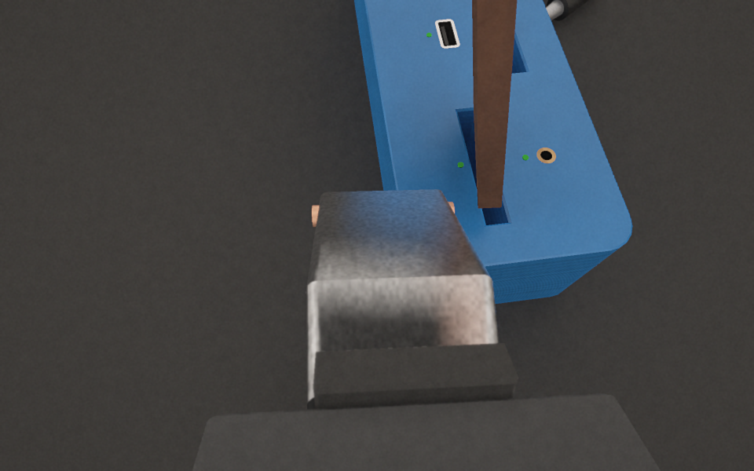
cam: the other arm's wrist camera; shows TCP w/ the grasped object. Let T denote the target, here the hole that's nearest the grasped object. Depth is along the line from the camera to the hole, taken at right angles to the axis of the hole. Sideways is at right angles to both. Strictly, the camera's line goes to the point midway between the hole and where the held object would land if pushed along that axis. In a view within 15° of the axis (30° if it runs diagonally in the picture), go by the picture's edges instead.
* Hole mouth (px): (481, 162)
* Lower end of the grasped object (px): (486, 151)
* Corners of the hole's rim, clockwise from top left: (457, 110), (477, 108), (509, 221), (486, 224)
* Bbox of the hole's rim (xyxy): [457, 108, 509, 224]
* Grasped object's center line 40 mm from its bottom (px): (488, 31)
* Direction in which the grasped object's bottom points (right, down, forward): [0.19, 0.51, 0.84]
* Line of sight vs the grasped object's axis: 43 deg
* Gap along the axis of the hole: 6.1 mm
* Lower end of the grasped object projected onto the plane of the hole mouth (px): (481, 162)
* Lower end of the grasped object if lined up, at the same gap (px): (486, 151)
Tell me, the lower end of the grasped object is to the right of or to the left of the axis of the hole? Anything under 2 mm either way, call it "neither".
neither
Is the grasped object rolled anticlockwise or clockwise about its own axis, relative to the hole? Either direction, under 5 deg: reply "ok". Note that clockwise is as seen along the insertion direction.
Clockwise
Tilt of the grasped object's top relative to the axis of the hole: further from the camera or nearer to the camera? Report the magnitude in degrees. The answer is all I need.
Further, 3 deg
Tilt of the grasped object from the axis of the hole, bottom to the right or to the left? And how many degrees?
Right, 13 deg
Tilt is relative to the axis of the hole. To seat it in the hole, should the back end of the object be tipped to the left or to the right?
right
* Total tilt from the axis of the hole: 14 deg
